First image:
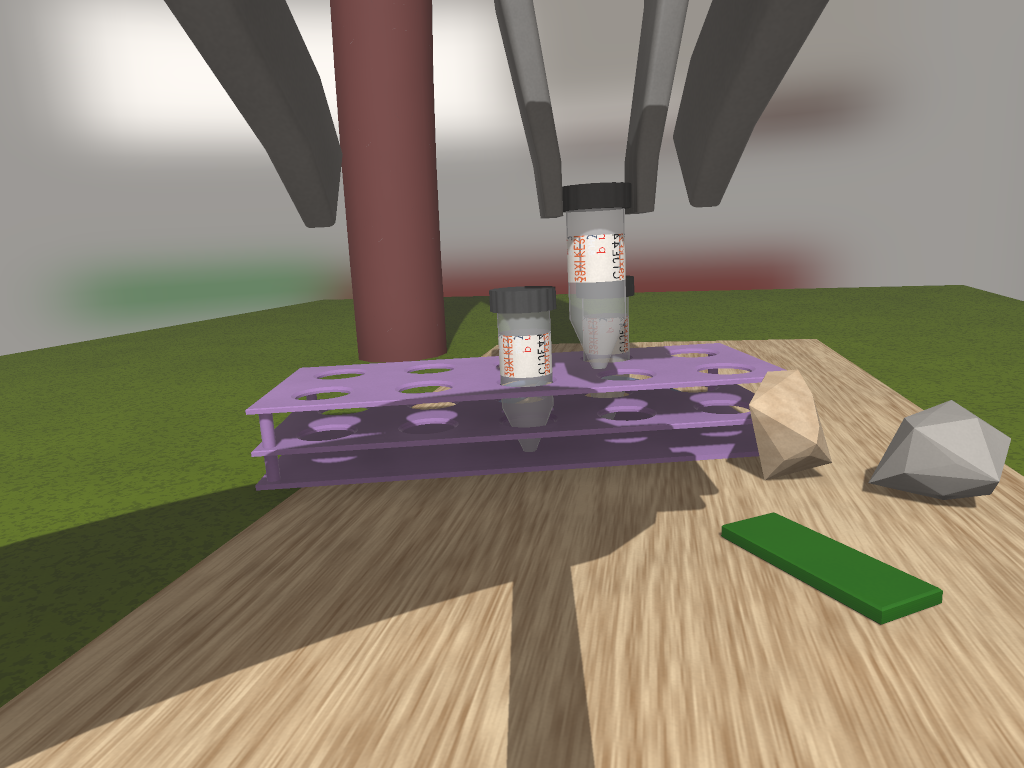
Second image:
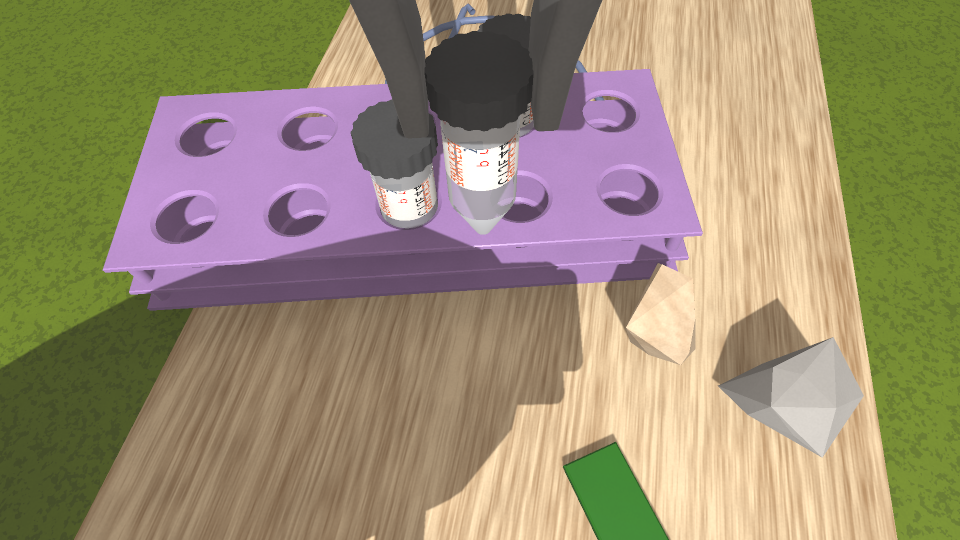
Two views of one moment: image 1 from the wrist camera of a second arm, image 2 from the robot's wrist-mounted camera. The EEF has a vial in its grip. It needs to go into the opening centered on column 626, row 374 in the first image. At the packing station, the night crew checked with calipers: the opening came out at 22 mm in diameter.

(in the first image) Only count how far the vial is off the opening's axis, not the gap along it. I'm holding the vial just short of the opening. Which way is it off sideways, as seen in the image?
Left.

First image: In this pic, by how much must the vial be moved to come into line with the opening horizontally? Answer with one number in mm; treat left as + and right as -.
-10.7 mm

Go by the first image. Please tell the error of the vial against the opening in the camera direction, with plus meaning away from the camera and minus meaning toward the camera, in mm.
-21.4 mm
